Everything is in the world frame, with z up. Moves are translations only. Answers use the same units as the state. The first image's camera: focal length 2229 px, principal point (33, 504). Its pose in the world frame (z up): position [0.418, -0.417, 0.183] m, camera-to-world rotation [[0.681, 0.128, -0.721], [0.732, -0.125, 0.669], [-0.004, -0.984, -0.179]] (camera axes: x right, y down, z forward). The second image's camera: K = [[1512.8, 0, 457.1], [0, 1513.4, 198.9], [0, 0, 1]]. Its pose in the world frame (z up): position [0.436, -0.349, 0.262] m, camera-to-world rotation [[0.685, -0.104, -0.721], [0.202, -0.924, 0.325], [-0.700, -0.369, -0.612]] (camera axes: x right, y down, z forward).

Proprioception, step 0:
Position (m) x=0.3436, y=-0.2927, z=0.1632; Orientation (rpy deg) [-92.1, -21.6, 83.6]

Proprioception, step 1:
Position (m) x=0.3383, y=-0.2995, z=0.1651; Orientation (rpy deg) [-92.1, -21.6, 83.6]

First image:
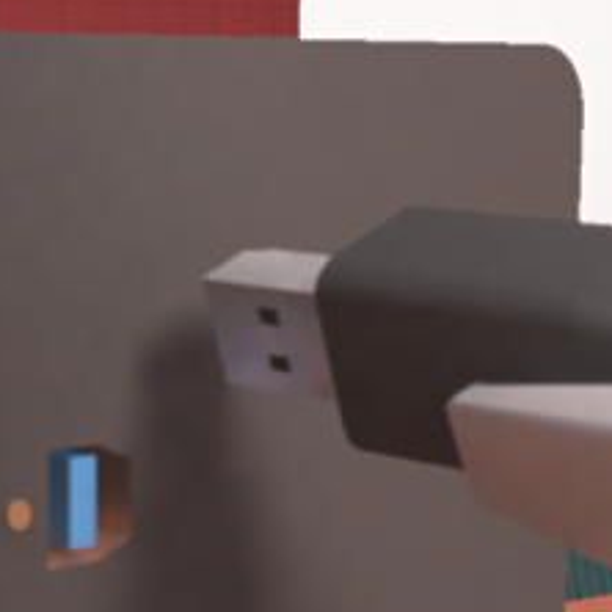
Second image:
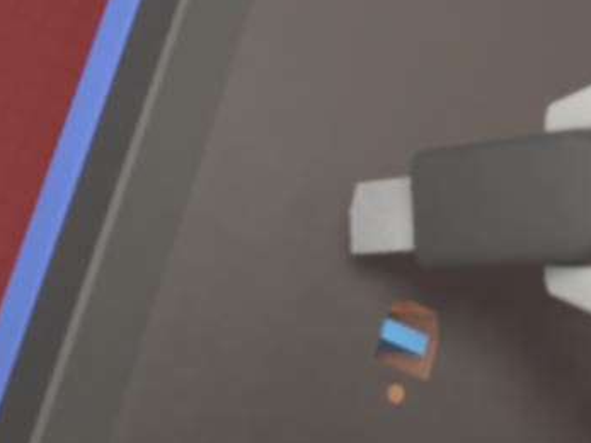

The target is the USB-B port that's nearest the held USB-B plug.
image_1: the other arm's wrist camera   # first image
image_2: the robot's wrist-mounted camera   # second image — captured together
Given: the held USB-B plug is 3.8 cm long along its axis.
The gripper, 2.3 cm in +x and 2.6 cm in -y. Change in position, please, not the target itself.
x=0.0230, y=-0.0260, z=0.0000
